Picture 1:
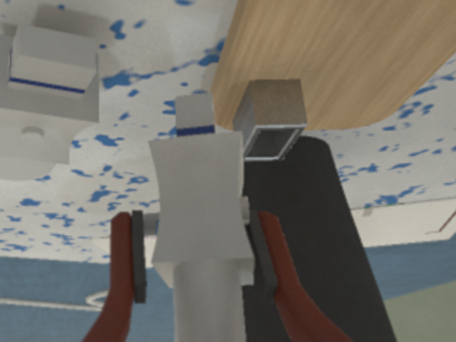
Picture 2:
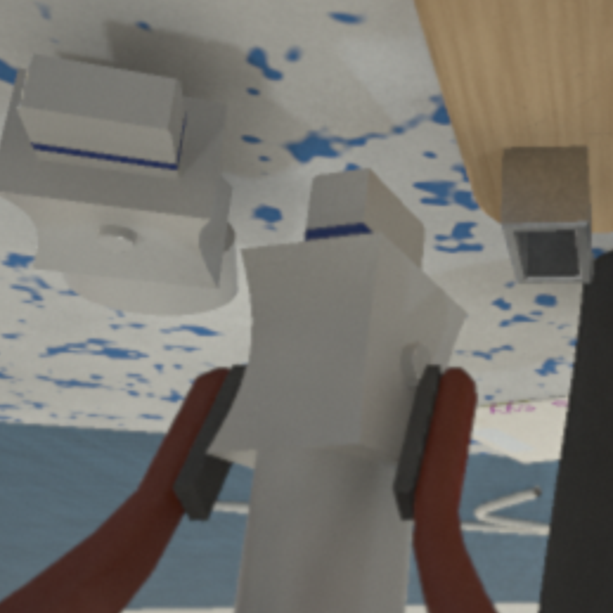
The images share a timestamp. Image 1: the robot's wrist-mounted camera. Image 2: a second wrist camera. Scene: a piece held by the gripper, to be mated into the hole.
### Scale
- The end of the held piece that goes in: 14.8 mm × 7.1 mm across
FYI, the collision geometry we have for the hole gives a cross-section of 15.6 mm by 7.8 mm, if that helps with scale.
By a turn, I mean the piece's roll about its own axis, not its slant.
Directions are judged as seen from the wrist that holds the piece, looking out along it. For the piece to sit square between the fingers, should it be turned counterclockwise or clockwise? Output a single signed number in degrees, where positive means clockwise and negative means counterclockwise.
13.4
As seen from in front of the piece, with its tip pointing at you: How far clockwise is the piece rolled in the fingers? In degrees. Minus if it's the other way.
13.4
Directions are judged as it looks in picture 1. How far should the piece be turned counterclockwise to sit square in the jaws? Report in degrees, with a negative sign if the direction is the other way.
-13.4
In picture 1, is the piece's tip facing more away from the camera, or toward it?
Away
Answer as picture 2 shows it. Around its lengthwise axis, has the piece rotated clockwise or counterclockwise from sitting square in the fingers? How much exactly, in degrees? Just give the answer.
Counterclockwise, 13.4°
